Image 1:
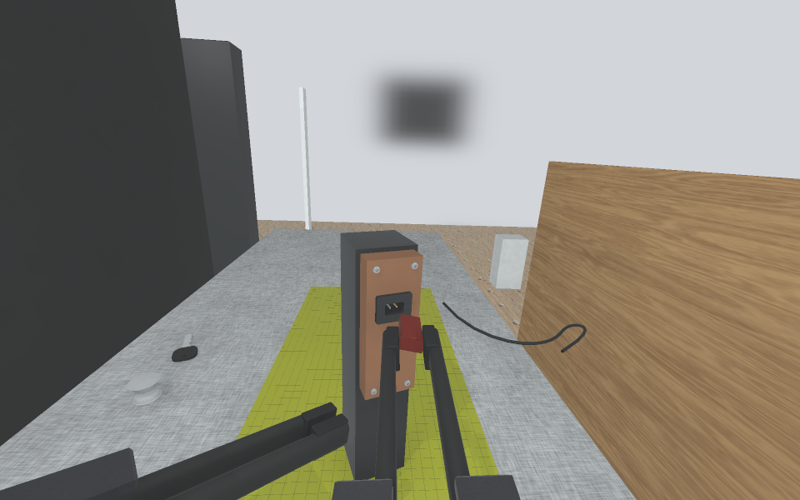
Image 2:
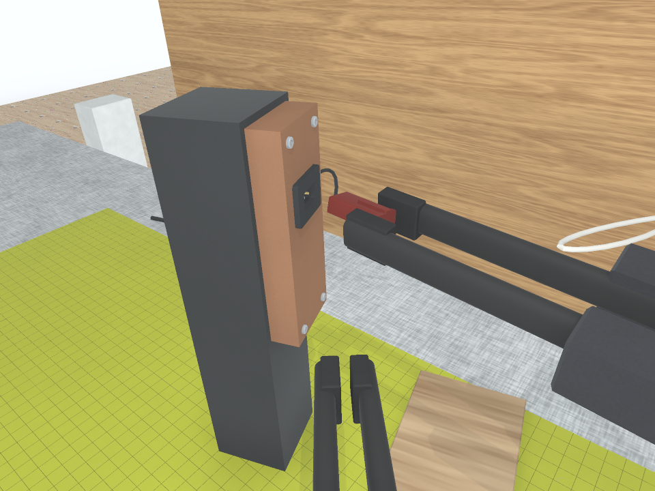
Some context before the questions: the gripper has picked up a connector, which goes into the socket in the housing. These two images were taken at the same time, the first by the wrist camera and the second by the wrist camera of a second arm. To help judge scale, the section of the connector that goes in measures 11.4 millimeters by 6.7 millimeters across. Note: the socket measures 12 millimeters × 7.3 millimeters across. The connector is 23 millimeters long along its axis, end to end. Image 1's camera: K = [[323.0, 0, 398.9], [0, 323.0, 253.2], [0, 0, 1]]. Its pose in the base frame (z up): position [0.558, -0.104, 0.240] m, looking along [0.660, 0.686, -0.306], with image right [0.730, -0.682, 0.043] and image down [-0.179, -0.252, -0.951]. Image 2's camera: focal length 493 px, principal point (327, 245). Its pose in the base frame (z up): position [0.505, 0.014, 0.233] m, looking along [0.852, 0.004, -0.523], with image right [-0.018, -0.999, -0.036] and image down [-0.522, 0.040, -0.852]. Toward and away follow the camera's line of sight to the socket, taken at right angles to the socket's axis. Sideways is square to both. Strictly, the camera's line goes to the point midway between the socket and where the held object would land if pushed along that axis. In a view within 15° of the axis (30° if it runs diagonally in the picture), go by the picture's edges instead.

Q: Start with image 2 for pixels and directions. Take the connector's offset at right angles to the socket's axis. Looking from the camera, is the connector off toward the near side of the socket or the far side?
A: Far side
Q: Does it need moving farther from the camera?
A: No.
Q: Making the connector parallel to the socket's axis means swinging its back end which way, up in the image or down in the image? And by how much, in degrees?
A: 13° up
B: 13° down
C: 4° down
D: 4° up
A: A
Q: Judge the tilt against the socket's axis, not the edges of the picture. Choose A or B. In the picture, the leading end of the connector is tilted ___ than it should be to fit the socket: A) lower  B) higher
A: B
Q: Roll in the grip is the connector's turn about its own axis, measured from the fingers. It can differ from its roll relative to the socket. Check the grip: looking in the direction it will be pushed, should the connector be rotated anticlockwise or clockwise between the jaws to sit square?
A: It should be rotated anticlockwise between the jaws.
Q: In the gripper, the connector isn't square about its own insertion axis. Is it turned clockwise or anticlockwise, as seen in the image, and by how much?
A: clockwise, 15°
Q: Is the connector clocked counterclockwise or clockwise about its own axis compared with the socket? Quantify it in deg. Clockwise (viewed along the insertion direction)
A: Clockwise, 10°
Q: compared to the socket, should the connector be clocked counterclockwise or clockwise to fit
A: counterclockwise
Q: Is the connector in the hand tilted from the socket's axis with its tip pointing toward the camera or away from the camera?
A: Away
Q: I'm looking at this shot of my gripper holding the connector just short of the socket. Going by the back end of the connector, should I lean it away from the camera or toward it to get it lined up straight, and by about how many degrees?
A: Away from the camera, 18°
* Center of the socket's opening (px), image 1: (394, 308)
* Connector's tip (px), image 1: (409, 320)
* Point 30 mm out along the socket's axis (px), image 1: (416, 335)
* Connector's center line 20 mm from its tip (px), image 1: (411, 341)
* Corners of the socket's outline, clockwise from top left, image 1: (385, 304), (404, 301), (403, 312), (384, 315)
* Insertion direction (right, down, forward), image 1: [-0.38, -0.30, 0.87]
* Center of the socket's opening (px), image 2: (310, 196)
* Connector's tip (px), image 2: (336, 201)
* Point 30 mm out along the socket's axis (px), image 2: (387, 205)
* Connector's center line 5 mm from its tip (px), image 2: (346, 205)
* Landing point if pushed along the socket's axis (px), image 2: (316, 199)
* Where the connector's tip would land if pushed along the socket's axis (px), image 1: (403, 313)
